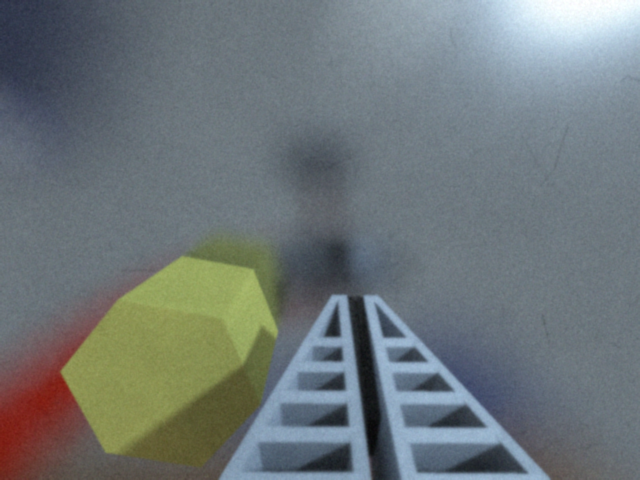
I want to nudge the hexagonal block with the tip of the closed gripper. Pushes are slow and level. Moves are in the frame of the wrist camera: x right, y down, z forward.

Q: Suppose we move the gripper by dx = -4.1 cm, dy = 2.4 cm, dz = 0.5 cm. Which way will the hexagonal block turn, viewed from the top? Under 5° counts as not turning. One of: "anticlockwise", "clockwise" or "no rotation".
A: clockwise

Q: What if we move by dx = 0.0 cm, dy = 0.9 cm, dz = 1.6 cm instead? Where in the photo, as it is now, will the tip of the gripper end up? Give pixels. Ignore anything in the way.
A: (348, 332)
